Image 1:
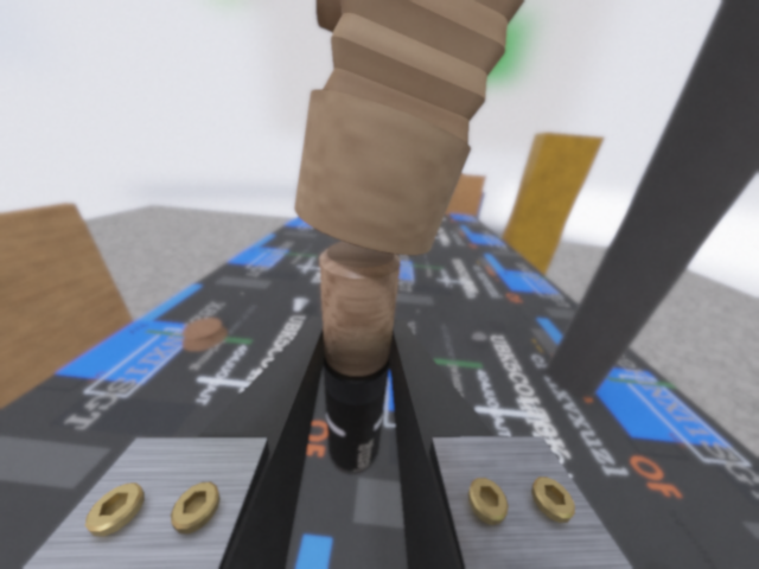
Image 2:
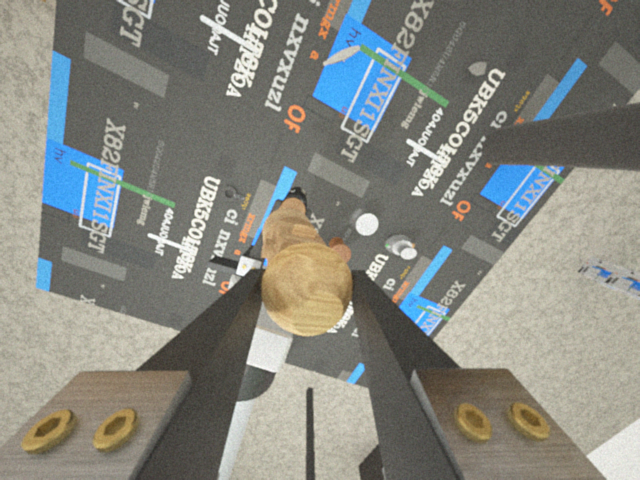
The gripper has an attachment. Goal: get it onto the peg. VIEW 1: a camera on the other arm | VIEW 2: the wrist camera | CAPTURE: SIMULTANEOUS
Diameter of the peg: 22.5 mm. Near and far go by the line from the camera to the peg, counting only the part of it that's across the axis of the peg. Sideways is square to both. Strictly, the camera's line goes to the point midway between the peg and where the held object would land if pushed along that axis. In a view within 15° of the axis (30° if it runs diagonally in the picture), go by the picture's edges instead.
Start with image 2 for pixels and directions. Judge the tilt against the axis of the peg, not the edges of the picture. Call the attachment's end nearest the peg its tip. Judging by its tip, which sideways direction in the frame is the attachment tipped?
Left
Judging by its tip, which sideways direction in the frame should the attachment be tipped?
Right
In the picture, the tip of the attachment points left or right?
left
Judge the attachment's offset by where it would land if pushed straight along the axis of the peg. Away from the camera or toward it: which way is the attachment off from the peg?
away
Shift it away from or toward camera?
Toward
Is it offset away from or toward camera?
Away
